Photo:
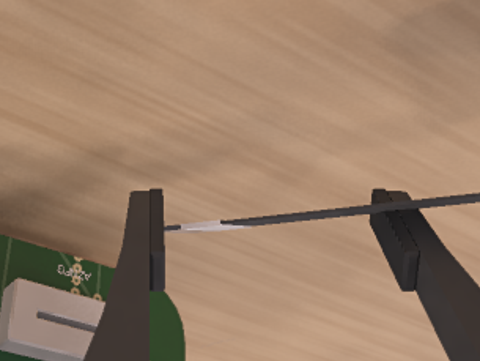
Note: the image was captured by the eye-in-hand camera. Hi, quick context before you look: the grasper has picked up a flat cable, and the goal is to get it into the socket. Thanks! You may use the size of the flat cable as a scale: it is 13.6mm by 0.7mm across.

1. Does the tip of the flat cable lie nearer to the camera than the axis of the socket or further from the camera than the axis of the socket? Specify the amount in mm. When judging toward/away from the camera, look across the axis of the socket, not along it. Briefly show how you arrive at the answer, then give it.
Tip at [173, 230], socket at [74, 323]
Gap along the axis ≈ 30.8 mm
Pushed straight in, it lands at [76, 299]
Its miss has a component of 13.4 px further from the camera
Scale that way ≈ 4.97 px/mm
Offset = 13.4 / 4.97 = 2.7 mm
So: Further, 2.7 mm

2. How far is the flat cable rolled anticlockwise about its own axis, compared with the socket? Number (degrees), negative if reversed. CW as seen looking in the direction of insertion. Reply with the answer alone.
+23

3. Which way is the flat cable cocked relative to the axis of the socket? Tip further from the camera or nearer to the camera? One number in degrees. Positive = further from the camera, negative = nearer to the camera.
-22

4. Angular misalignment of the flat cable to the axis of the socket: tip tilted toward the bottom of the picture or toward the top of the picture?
Up
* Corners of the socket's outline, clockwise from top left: [38, 310], [110, 329], [110, 336], [37, 317]
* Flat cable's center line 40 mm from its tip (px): [450, 200]
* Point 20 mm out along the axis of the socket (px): [136, 282]
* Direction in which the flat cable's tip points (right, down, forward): [-0.90, 0.20, 0.38]
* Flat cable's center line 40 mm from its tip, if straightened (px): [358, 99]
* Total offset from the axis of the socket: 4.1 mm
